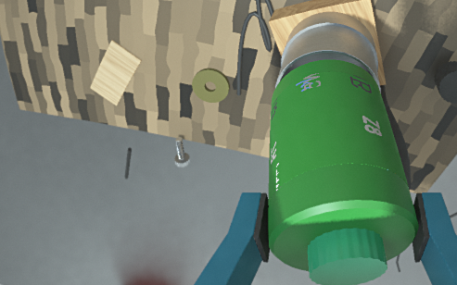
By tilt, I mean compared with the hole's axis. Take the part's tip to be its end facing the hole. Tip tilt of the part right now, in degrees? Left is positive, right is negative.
+7.0°
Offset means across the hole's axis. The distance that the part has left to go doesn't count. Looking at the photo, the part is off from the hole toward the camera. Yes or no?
Yes
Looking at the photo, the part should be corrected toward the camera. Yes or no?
No
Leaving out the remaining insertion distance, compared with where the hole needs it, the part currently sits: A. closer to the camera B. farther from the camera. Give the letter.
A
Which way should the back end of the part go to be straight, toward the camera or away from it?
Toward the camera, by 5.7°.
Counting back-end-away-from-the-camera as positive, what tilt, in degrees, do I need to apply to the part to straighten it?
-5.7 degrees
